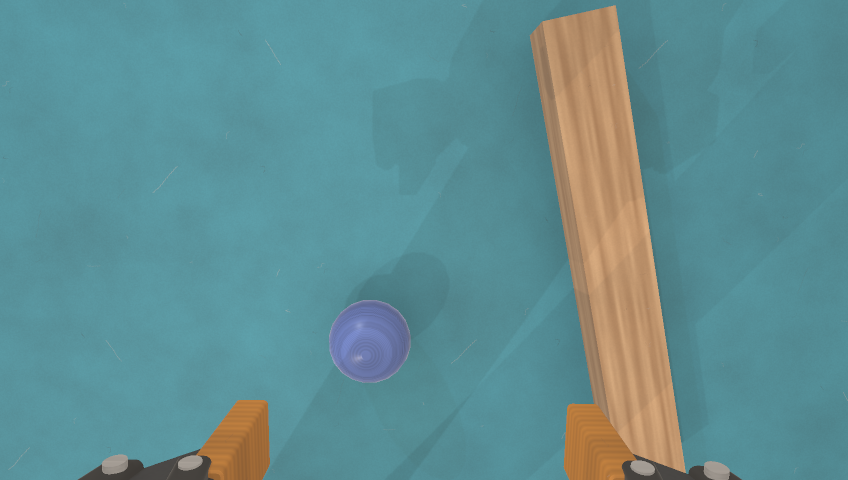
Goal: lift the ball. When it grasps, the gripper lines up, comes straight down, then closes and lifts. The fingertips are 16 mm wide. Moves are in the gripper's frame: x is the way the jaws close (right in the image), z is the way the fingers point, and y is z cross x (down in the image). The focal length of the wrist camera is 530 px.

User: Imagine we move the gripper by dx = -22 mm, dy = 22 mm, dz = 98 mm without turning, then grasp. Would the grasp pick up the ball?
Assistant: No

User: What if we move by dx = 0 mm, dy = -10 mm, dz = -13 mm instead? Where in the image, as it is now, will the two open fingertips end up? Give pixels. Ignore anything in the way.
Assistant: (252, 422) and (582, 426)
